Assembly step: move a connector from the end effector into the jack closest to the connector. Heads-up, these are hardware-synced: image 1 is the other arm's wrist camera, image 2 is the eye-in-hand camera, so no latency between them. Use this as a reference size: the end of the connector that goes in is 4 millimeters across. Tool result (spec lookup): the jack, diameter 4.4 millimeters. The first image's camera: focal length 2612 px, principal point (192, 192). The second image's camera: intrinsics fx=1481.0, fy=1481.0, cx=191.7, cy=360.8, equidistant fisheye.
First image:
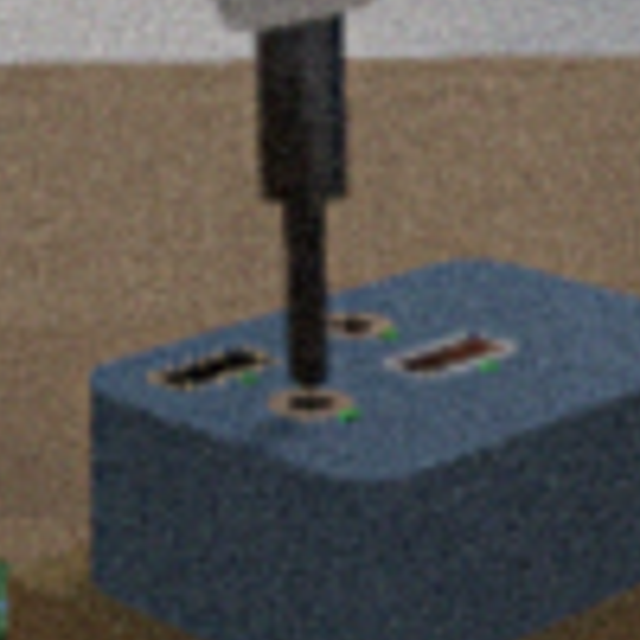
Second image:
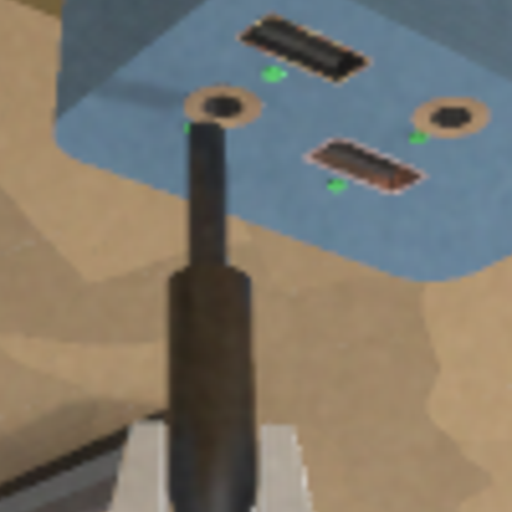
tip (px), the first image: (309, 384)
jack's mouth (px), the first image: (310, 403)
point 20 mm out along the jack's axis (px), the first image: (313, 196)
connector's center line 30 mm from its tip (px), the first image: (300, 64)
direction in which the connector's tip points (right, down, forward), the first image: [0.04, 0.97, 0.23]
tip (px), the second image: (205, 127)
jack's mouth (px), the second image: (222, 106)
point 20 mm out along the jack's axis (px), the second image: (221, 283)
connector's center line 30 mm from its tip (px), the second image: (210, 400)
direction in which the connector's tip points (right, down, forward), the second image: [-0.01, -0.91, 0.42]
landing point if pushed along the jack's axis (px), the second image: (206, 106)
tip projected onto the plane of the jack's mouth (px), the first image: (308, 409)
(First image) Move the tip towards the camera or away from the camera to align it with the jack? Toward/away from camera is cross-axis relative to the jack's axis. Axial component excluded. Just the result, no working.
away
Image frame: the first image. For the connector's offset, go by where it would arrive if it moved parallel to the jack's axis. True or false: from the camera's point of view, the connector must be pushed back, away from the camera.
True
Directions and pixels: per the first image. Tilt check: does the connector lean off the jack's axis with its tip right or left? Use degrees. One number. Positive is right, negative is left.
2
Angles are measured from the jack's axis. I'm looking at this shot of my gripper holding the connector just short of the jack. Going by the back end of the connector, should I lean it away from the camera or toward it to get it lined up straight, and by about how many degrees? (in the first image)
Toward the camera, 2°
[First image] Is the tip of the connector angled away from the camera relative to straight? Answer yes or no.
no
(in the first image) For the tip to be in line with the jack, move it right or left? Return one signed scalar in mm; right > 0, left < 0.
0
